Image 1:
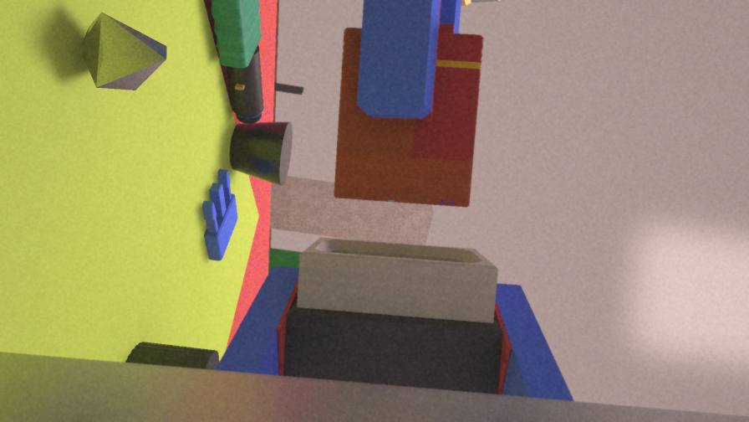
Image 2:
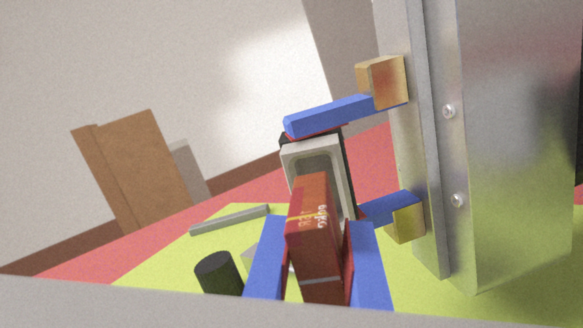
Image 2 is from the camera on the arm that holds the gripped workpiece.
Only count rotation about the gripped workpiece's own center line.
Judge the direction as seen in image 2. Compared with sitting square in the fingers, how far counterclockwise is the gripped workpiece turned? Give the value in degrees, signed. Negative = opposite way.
16

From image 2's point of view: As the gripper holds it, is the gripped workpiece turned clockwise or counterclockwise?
Counterclockwise

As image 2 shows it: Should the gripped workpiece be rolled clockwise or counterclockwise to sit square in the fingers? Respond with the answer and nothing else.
Clockwise

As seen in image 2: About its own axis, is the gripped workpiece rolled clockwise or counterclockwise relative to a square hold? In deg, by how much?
Counterclockwise, 16°

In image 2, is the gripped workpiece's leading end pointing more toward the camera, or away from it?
Away
